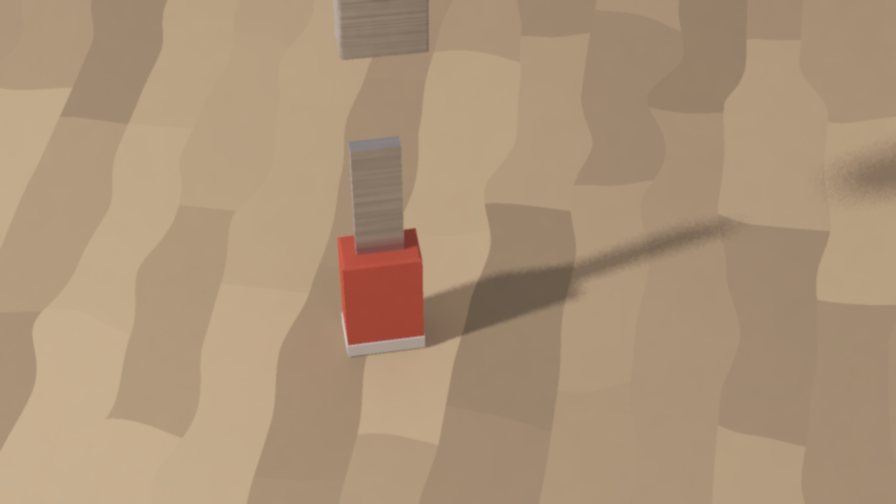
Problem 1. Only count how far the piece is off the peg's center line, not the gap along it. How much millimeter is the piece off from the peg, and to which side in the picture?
2.3 mm to the right
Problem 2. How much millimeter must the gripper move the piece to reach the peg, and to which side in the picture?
2.3 mm to the left
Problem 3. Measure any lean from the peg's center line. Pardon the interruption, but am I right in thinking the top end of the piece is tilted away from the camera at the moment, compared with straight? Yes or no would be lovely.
Yes
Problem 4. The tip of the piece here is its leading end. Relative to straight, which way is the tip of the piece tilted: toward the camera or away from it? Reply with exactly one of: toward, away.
toward
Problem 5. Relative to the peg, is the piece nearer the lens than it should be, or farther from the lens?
Nearer
